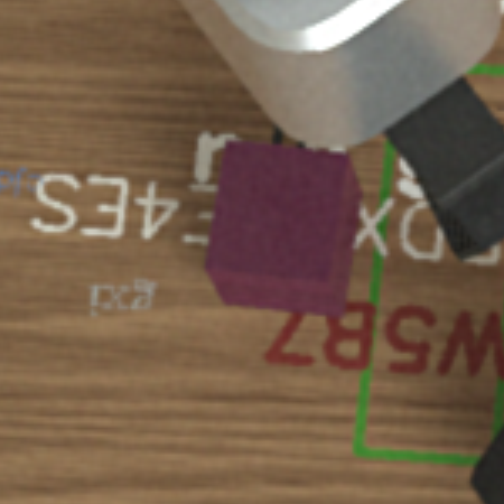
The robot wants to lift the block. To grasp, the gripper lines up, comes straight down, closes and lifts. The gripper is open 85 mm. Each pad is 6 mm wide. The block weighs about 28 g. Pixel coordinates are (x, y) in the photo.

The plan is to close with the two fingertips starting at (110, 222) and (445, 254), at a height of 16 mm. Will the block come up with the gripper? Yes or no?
Yes
